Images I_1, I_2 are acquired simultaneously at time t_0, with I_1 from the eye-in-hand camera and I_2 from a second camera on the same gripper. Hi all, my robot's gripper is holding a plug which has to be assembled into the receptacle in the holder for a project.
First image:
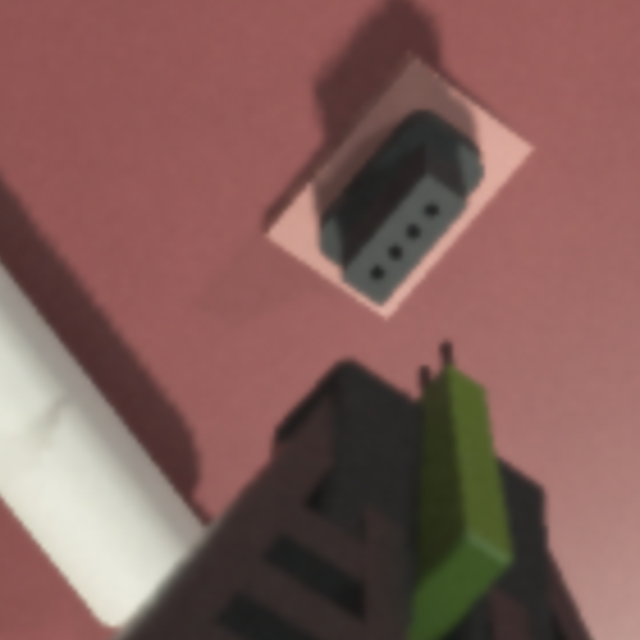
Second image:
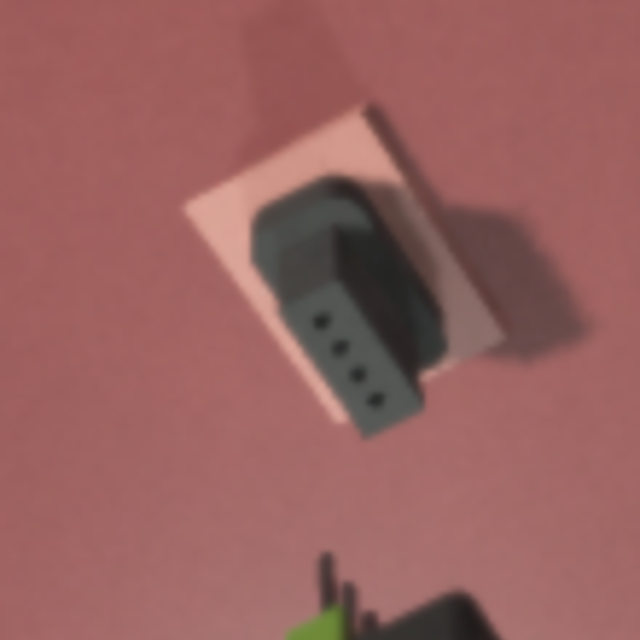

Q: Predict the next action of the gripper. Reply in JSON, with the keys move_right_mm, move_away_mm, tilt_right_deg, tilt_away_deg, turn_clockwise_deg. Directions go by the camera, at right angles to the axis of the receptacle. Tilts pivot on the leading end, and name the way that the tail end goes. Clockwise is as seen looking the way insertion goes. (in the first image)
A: {"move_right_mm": 0.1, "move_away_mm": -0.1, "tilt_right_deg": 0, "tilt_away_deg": 0, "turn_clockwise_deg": 0}
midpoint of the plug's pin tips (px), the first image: (413, 383)
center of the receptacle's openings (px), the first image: (404, 241)
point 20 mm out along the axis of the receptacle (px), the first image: (412, 352)
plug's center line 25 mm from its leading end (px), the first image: (429, 588)
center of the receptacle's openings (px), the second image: (351, 362)
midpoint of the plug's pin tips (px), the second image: (359, 602)
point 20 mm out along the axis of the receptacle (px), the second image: (358, 553)
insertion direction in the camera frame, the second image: [-0.11, -0.44, 0.89]
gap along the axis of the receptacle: 24.6 mm
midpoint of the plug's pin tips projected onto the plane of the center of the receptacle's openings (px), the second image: (350, 360)
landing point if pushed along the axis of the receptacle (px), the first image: (403, 243)
